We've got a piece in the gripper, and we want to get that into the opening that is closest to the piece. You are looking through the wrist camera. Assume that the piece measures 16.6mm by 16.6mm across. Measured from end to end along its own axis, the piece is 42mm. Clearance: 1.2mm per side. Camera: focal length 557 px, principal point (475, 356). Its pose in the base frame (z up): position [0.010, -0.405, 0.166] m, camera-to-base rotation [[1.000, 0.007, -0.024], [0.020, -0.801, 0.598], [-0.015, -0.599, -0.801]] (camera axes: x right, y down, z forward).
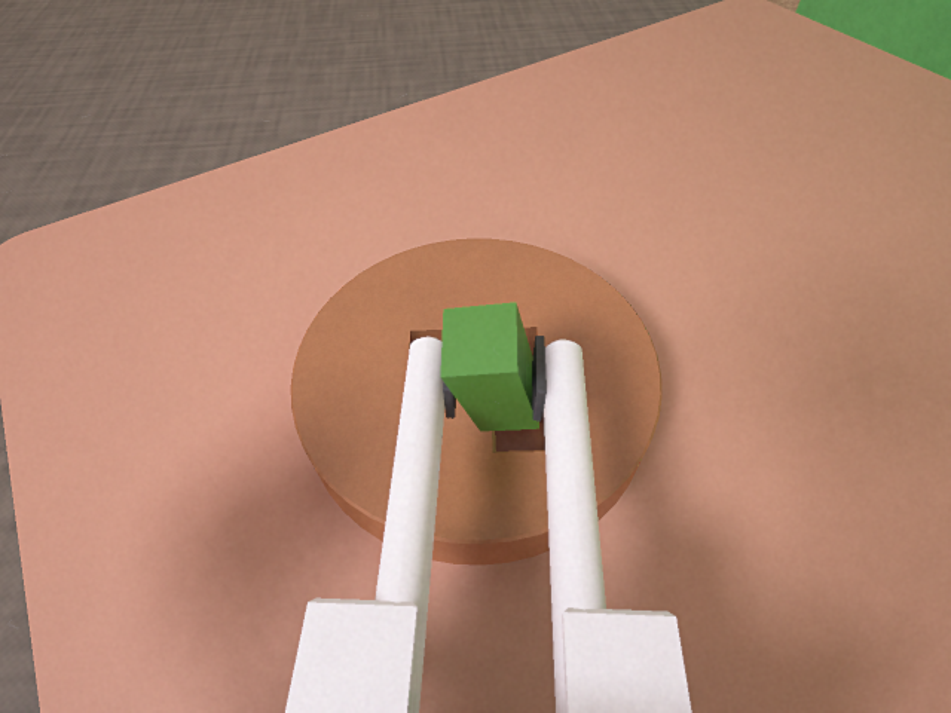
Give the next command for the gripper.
Tilt the piece's rear end 9.8° right and 13.9° farther from the camera, pivoting on its leading end. Turn it 3.6° counterclockwise, as seen from its rear end. Move the piece 5 mm right and 1 mm farther from the camera. Then push it straight in.

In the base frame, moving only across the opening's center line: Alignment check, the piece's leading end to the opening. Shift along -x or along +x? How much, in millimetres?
+x, 5 mm

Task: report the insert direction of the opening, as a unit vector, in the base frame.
[0.00, 0.00, -1.00]

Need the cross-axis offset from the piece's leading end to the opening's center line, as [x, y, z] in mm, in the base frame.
[5.5, 0.6, 0.0]
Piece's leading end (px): (509, 401)
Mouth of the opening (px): (526, 420)
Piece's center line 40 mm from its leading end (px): (480, 342)
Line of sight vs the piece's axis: 21.1°
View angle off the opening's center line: 30.4°
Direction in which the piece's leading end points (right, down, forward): [0.21, 0.40, 0.89]
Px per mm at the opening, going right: 3.3
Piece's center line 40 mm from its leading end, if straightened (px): (515, 307)
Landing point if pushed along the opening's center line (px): (507, 422)
